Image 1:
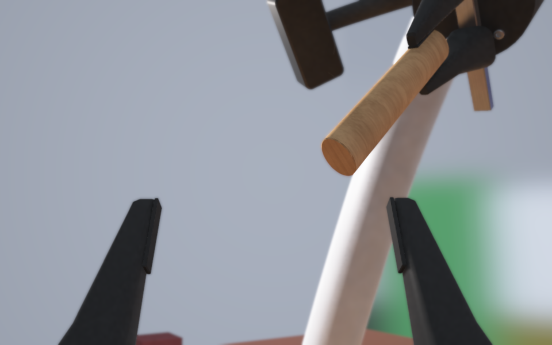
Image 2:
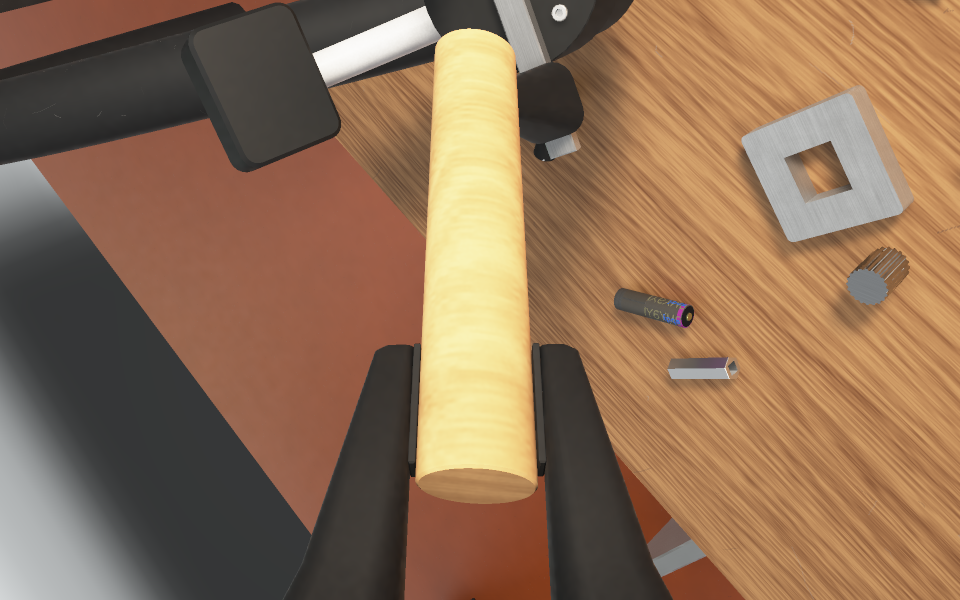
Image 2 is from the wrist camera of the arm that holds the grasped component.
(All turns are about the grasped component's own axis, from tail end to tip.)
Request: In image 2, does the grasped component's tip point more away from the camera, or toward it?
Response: Away
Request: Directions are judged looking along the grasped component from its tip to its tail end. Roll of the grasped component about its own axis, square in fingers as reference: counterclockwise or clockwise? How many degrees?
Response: Counterclockwise, 15°
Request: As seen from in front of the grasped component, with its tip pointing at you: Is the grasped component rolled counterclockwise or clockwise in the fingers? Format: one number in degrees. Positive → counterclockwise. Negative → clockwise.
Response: 15
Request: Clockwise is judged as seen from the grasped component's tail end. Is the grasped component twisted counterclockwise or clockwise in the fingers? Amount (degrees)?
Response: Clockwise, 15°
